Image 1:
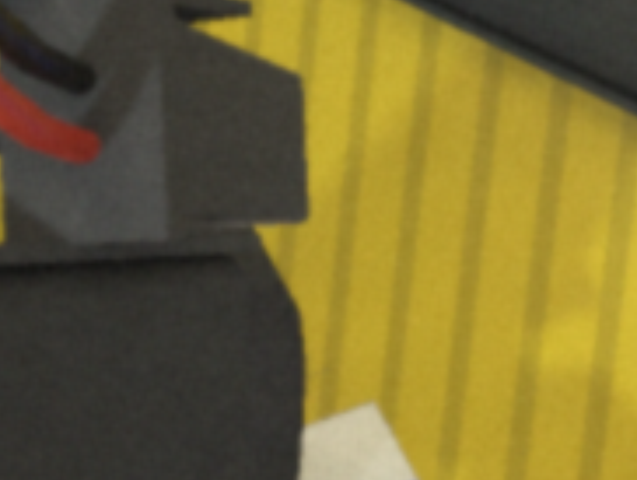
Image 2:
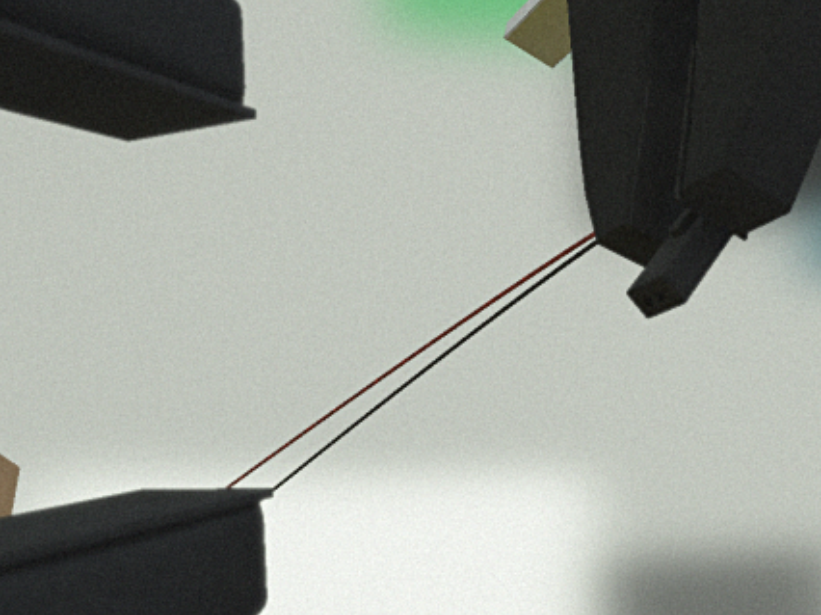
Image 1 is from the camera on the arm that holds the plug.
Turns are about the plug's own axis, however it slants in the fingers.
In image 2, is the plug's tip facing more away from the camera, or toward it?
Toward
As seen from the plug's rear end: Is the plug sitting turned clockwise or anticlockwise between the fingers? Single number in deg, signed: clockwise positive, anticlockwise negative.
-0.3
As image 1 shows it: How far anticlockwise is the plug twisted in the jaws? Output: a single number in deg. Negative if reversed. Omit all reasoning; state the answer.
0.3
